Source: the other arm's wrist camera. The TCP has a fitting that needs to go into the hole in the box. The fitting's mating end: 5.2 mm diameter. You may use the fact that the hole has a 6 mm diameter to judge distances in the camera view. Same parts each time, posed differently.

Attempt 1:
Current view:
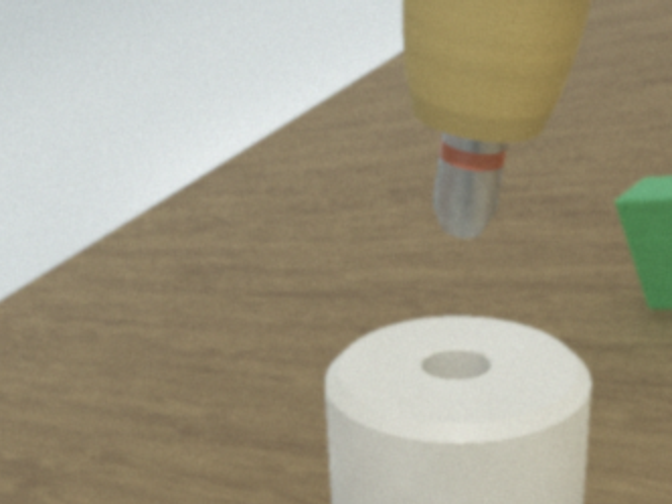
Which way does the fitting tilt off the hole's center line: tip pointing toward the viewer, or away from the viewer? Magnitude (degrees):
Away, 1.2 deg
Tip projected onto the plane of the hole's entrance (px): [460, 347]
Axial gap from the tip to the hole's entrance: 10.6 mm

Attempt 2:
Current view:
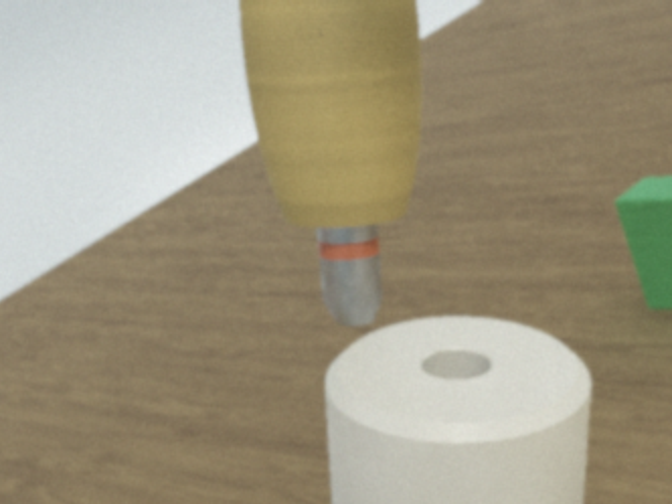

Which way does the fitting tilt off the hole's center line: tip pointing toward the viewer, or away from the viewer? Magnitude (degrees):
Toward, 9.8 deg
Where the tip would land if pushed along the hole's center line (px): [355, 330]
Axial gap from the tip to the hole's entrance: 0.9 mm

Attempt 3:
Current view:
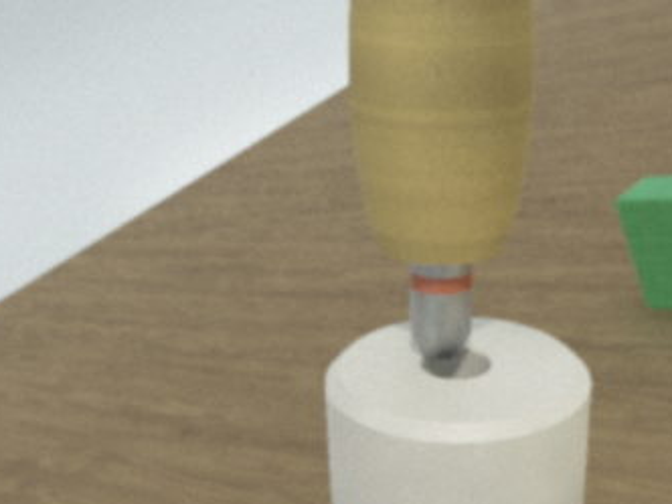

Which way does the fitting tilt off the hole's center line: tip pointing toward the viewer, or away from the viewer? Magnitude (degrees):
Toward, 5.3 deg
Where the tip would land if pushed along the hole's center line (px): [440, 356]
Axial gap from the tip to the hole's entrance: 0.3 mm
